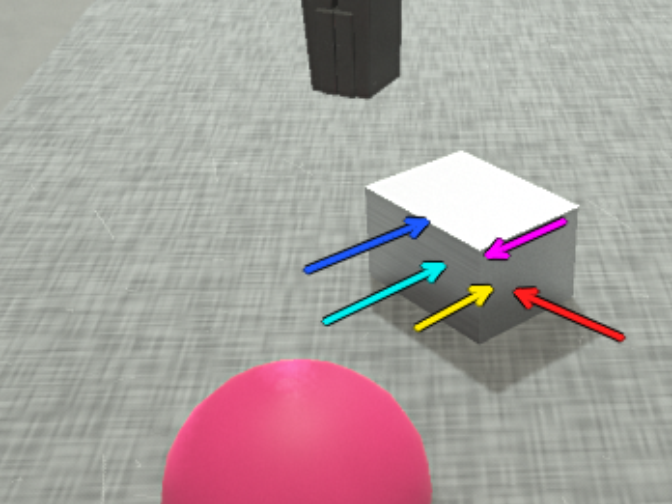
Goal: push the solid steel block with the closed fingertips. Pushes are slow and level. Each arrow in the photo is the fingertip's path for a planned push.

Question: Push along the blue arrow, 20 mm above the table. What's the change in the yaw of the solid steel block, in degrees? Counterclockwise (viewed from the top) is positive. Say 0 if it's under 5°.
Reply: -39
